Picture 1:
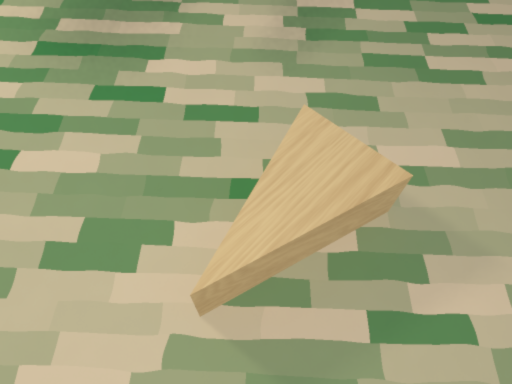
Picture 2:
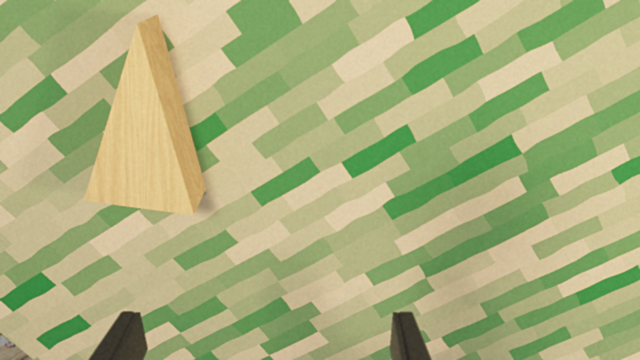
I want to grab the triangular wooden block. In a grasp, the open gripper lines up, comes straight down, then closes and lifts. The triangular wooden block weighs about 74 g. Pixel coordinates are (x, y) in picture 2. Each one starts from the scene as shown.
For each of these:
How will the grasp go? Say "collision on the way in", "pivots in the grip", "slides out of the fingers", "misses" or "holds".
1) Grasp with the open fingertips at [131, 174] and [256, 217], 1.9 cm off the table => collision on the way in
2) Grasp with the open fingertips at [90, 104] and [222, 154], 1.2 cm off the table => holds
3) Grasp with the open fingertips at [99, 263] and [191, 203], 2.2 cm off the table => collision on the way in
